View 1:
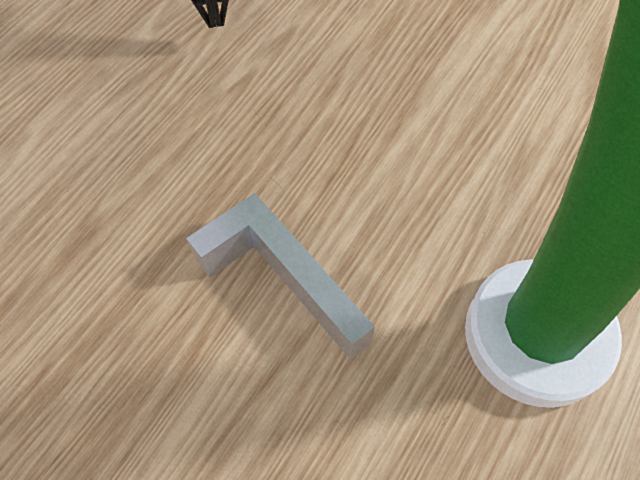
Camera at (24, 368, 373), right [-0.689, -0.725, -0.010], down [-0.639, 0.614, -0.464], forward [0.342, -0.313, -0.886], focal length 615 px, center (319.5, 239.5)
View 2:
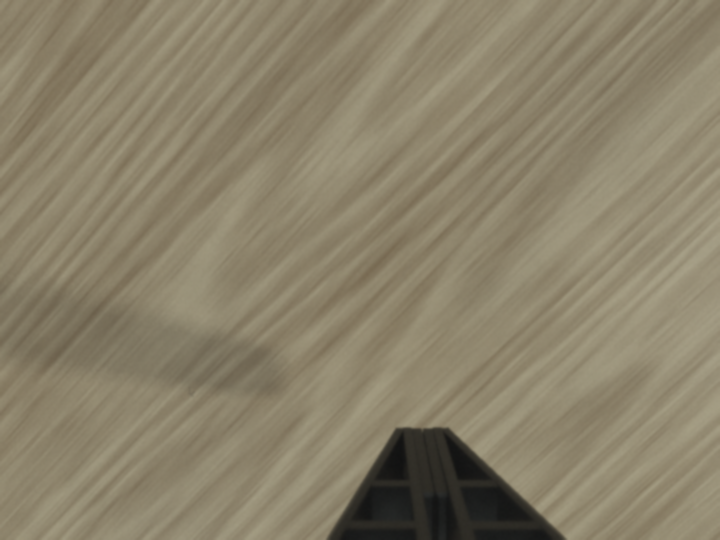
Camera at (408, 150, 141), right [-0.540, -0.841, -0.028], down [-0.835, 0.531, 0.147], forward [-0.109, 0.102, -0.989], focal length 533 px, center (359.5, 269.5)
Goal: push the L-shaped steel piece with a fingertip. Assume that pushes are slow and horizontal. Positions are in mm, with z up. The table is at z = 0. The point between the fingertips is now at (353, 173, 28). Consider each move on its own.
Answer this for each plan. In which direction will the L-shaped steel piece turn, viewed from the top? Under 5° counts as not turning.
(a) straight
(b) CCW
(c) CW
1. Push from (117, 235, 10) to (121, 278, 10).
c
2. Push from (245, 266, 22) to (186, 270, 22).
a
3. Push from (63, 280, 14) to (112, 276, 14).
a
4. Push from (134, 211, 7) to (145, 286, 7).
c
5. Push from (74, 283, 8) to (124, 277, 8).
a
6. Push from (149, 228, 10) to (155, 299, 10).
c
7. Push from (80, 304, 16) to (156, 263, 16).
b
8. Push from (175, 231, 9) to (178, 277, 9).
b
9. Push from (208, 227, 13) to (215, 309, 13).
b
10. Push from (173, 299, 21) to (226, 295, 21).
c
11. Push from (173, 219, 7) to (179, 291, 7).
b
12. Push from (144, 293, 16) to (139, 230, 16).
b
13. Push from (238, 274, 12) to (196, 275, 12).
a
